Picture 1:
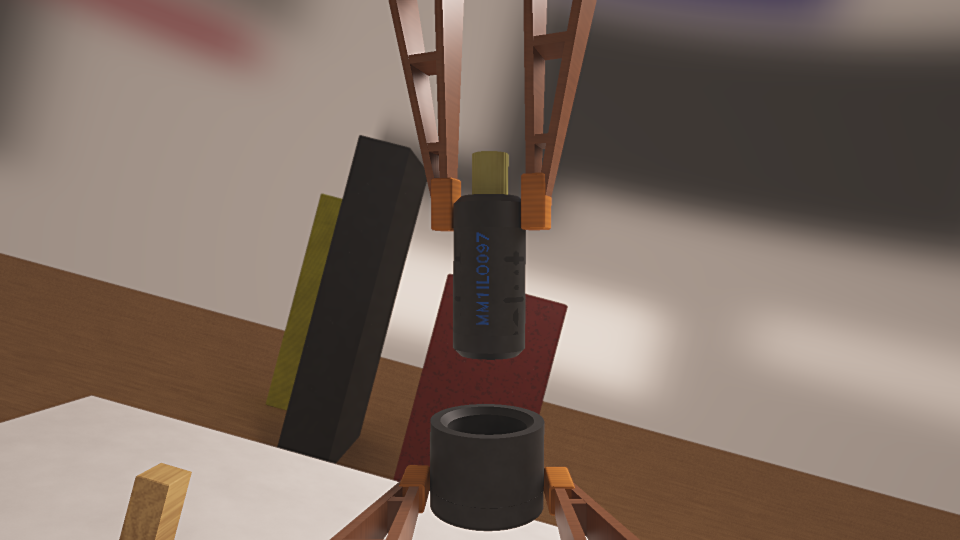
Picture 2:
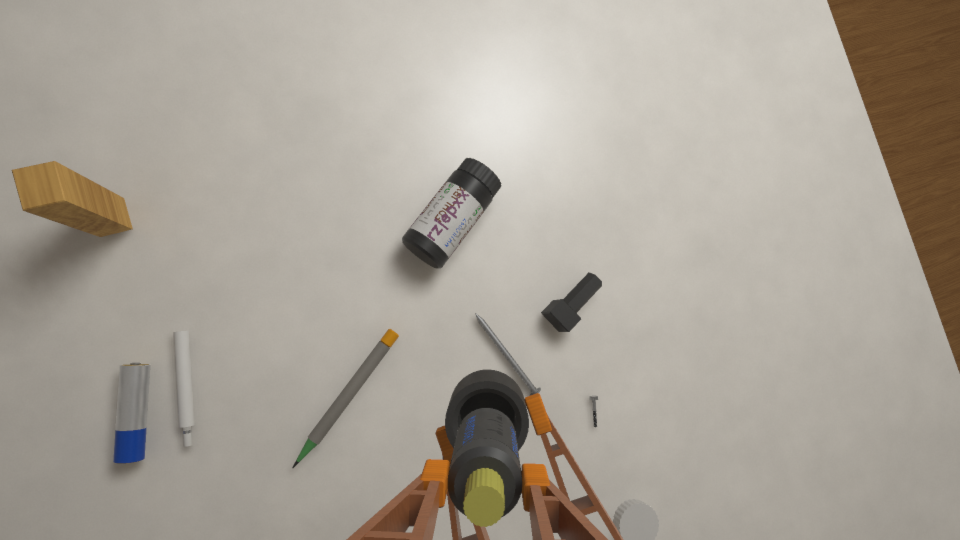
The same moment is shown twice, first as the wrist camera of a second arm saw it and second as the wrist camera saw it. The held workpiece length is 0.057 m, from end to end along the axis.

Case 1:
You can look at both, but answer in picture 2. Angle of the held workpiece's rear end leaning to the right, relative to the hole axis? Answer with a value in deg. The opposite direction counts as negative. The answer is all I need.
0
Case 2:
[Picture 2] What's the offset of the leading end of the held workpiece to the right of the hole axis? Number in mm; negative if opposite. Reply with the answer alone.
0
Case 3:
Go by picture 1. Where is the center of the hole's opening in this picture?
(487, 419)
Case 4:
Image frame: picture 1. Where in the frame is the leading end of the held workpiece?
(488, 354)
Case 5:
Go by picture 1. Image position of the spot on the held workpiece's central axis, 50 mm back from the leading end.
(490, 177)
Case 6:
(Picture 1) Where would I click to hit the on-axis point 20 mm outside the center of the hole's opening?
(487, 349)
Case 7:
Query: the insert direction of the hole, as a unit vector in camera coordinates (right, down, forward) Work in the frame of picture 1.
[-0.01, 1.00, 0.03]
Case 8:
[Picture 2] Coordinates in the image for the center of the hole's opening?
(486, 423)
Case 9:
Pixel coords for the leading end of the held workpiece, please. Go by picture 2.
(486, 435)
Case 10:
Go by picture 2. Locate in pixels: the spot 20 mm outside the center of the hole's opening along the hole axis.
(486, 439)
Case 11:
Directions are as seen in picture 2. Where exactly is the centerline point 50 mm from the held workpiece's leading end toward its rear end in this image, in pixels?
(484, 495)
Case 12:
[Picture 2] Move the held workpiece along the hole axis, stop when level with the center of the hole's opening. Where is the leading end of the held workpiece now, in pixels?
(487, 420)
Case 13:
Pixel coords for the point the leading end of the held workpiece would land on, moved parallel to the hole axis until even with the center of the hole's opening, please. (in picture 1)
(488, 418)
